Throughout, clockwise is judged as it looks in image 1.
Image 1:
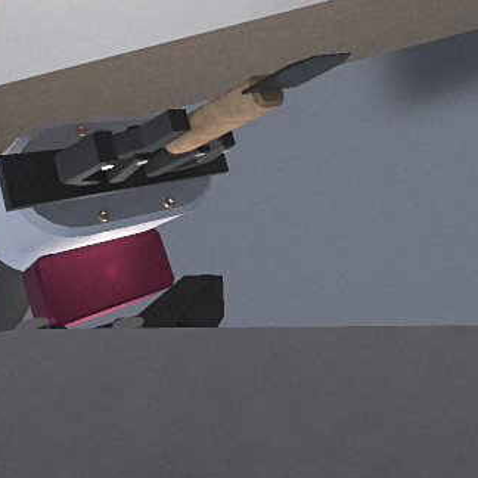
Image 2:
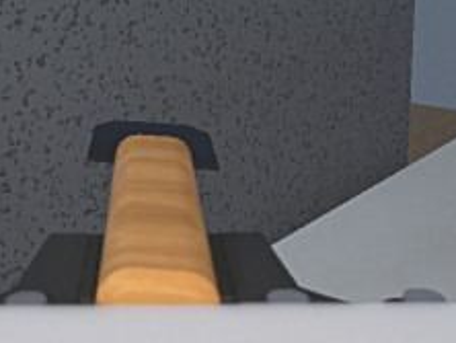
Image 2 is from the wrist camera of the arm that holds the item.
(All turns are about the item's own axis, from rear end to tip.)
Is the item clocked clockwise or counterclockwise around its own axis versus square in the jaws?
counterclockwise

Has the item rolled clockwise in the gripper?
no
